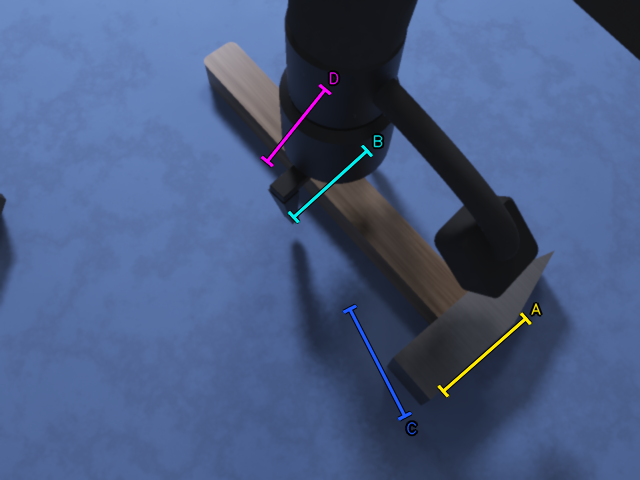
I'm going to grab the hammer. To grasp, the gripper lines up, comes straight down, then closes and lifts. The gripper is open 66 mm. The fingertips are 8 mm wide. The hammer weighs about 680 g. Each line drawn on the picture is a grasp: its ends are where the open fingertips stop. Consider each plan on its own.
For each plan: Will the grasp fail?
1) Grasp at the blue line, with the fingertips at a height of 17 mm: Yes
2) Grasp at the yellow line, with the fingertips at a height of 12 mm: Yes
